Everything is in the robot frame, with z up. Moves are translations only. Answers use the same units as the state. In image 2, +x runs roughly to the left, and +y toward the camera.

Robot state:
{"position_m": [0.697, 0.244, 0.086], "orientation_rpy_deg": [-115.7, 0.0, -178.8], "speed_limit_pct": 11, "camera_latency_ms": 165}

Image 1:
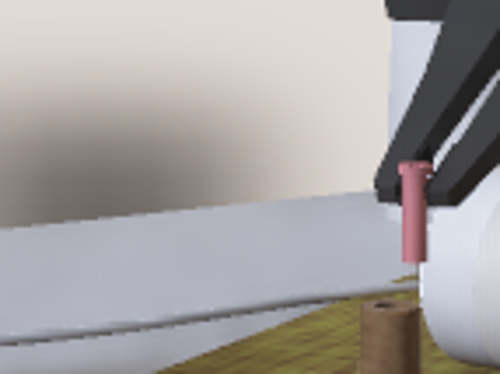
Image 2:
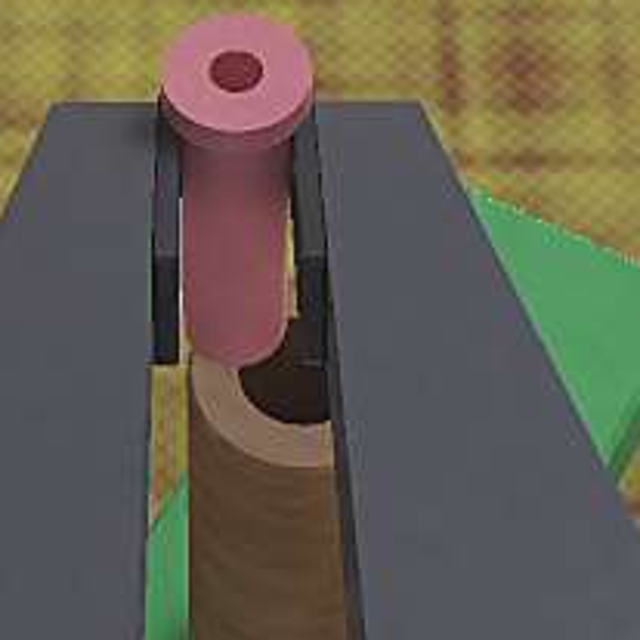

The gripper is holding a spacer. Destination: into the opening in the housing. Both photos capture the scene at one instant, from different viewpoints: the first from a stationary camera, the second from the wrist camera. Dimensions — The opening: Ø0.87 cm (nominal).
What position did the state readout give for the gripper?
[0.697, 0.244, 0.086]

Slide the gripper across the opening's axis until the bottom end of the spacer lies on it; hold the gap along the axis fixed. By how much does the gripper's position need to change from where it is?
[-0.005, -0.004, 0.000]
